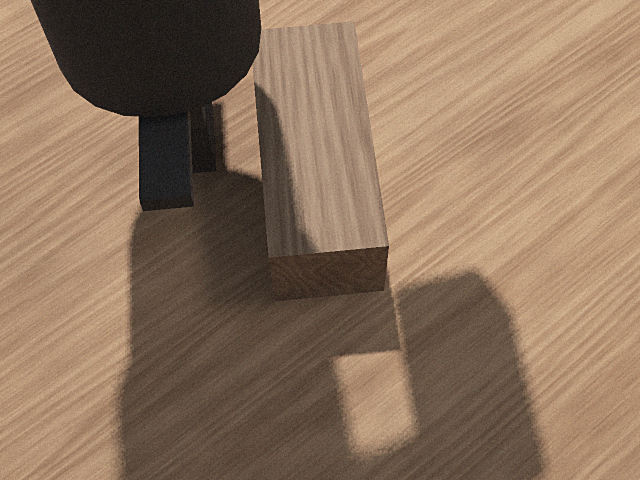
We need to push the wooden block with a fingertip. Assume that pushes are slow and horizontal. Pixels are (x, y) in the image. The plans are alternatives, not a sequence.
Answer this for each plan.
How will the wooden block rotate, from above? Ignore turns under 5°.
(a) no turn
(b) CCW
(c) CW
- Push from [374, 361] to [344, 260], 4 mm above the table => a
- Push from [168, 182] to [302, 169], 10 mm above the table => a
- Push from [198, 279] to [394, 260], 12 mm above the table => b
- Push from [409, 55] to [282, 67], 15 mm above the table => b
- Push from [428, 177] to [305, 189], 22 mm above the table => c
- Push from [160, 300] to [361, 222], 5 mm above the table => b
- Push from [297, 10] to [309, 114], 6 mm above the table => a
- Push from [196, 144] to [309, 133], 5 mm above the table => c
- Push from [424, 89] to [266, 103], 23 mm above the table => b
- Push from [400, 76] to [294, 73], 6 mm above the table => b
